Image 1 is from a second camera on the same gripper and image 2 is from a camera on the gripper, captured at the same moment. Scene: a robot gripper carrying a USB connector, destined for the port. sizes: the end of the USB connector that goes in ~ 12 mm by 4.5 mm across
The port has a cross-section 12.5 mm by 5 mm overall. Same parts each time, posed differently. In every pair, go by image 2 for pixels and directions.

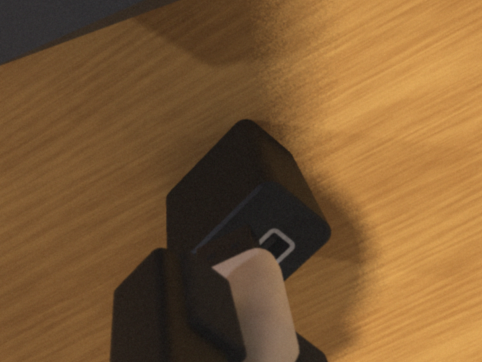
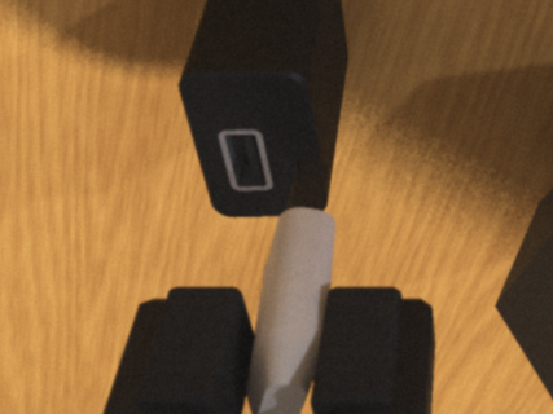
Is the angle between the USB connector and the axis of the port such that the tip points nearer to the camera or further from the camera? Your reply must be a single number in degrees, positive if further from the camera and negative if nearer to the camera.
3

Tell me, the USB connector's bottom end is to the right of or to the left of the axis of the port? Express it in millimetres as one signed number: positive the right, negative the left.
10.2

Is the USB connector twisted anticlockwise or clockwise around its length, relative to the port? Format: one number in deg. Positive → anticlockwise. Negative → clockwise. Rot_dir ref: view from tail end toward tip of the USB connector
-18

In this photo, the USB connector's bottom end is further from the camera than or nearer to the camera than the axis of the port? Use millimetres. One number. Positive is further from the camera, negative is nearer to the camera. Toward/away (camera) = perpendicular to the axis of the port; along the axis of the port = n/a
-3.0

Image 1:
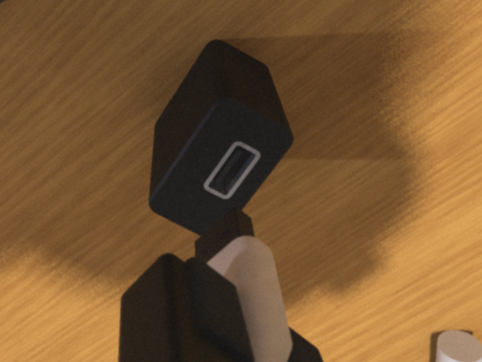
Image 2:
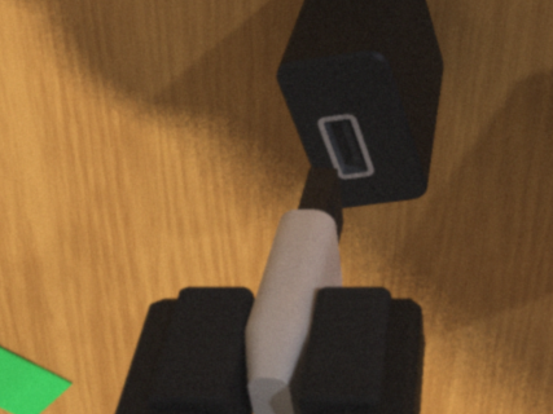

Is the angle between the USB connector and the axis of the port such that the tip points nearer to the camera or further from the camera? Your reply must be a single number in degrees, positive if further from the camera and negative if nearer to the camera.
0

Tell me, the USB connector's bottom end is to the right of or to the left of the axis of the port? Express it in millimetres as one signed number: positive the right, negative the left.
-1.2

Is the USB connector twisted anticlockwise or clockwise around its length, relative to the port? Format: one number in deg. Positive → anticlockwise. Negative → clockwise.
-11

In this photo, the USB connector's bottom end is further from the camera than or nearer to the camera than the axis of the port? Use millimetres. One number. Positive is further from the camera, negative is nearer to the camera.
-4.4

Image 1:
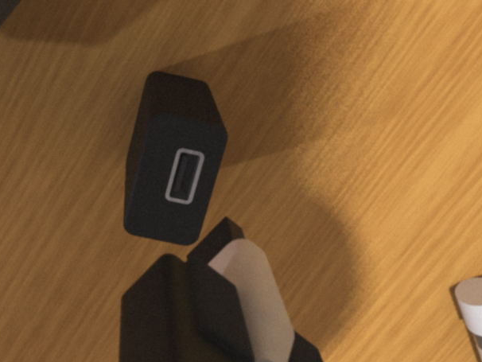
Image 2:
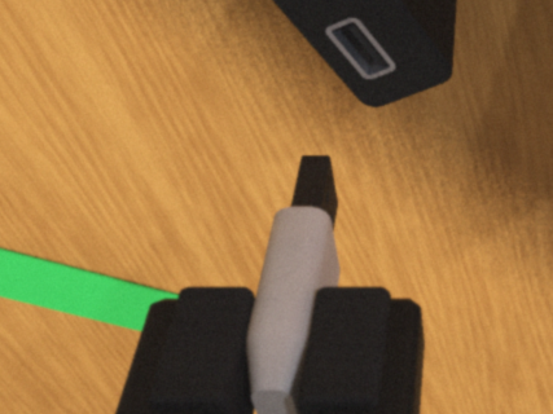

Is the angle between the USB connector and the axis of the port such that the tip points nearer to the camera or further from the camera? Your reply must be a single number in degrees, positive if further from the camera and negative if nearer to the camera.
0

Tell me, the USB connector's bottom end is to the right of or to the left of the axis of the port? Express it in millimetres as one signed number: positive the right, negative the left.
-2.9

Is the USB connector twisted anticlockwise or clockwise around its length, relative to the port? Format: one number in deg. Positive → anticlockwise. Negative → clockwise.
-27

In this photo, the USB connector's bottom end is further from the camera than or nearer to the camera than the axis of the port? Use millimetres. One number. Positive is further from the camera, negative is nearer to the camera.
2.5

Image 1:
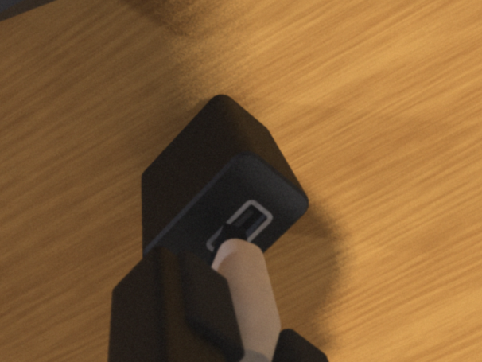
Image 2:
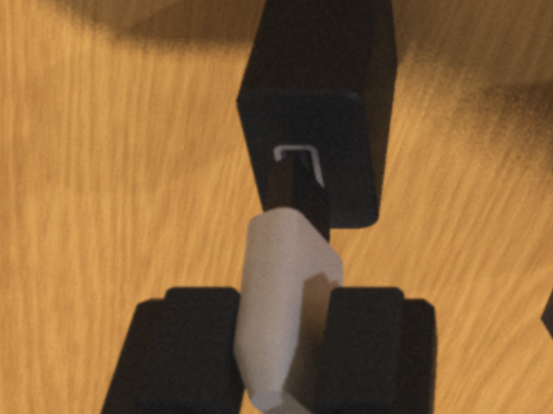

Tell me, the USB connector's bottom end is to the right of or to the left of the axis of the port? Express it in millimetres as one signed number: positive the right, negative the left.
0.3

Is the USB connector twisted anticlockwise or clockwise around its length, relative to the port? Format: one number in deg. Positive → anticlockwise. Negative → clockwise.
22

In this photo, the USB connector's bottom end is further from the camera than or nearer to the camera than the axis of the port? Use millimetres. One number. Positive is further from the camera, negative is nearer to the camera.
-4.1

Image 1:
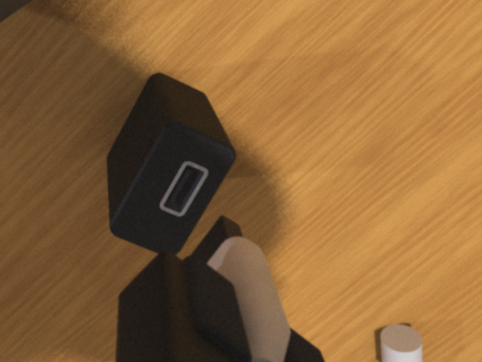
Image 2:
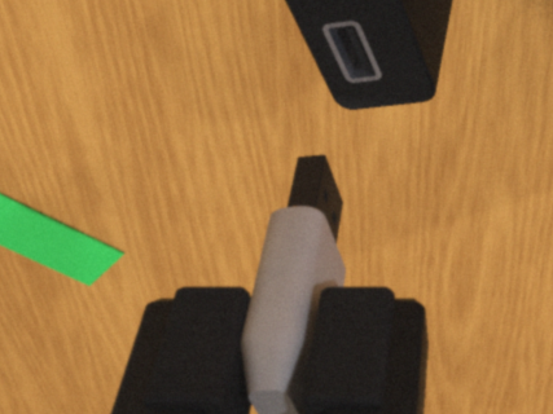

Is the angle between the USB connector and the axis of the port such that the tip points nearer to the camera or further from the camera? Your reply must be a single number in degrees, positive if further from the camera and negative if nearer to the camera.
2

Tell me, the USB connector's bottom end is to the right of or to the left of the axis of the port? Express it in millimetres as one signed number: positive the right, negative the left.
0.7

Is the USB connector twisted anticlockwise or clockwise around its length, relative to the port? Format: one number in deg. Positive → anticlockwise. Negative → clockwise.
-6

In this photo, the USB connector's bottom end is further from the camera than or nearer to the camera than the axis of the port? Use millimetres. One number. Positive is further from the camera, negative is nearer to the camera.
3.1

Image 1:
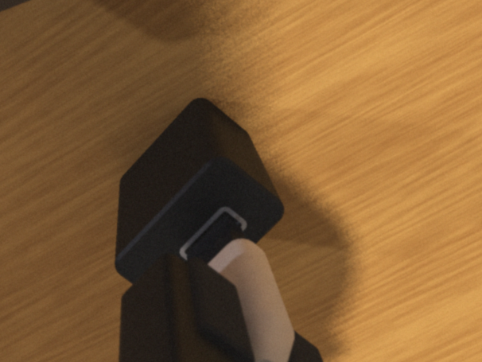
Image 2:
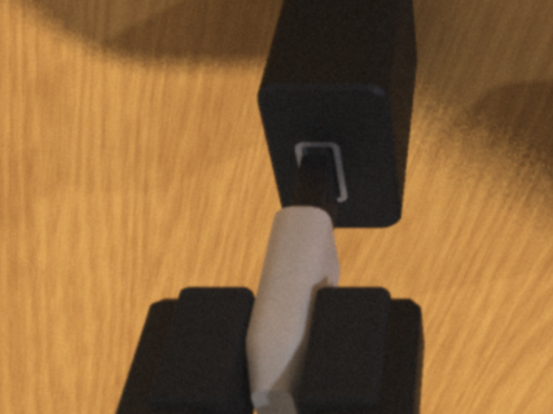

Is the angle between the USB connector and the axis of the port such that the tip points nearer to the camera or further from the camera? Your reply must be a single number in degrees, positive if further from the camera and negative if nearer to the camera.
0

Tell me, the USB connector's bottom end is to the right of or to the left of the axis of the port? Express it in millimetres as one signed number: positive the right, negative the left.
0.0

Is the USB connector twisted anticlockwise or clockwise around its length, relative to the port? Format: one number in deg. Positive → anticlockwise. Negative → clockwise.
0

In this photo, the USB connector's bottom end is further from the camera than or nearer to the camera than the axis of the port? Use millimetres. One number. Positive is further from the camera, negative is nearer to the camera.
0.0
